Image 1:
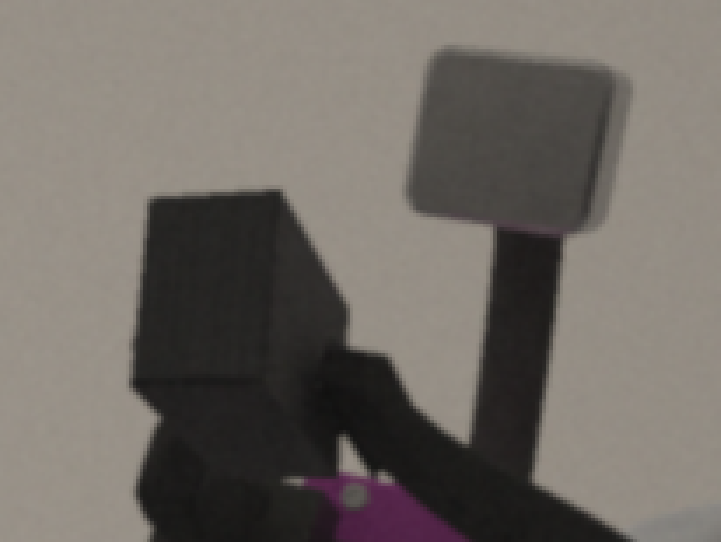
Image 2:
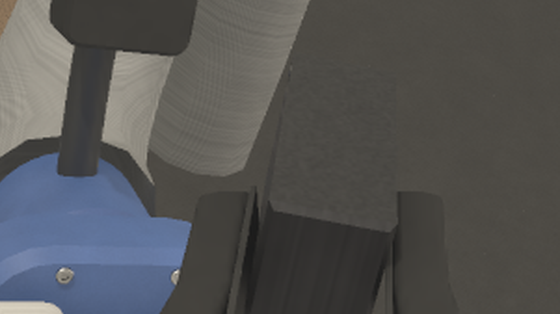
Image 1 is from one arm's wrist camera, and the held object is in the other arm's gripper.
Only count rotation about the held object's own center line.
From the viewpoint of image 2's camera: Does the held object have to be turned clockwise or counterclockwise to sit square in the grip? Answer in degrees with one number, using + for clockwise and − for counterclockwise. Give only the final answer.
-13
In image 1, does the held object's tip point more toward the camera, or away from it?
Toward
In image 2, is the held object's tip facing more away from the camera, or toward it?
Away
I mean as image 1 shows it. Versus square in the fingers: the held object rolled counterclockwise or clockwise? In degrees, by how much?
Counterclockwise, 13°
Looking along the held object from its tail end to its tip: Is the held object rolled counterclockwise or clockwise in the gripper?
Clockwise
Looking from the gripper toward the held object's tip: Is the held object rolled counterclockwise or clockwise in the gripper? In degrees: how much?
Clockwise, 13°
